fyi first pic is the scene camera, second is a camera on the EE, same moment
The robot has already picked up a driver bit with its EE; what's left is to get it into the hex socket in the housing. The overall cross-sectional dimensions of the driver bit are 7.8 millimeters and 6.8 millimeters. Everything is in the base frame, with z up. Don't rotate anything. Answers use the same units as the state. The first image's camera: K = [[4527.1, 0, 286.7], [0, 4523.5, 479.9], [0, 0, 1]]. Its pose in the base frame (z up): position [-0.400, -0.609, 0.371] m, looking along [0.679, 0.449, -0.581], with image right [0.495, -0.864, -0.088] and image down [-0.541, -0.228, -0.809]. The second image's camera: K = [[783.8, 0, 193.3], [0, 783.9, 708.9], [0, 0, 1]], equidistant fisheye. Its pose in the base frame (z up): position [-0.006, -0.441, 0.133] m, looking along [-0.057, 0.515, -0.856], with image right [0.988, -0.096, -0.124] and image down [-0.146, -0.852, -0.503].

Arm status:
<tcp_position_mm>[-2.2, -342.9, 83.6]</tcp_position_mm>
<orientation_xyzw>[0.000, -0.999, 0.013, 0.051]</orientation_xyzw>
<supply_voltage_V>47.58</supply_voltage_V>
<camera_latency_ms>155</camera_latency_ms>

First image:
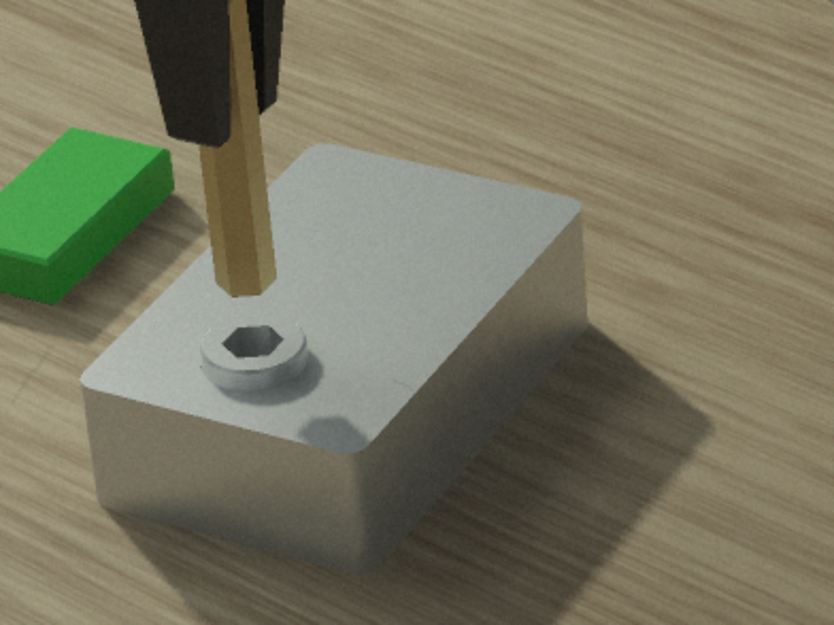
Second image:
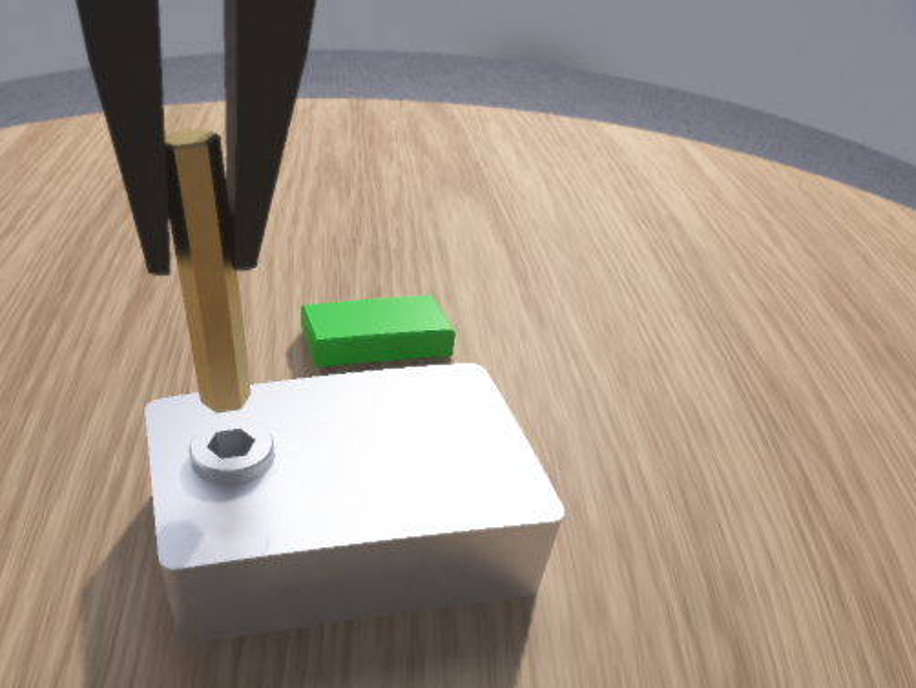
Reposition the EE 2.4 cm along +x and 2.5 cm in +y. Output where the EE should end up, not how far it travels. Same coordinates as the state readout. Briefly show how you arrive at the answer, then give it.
Now at [-2.2, -342.9, 83.6]
Move by [24.0, 25.0, 0.0]
x: -2.2 + 24.0 = 21.8
y: -342.9 + 25.0 = -317.9
z: 83.6 + 0.0 = 83.6
So: [21.8, -317.9, 83.6]
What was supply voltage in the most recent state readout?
47.58 V
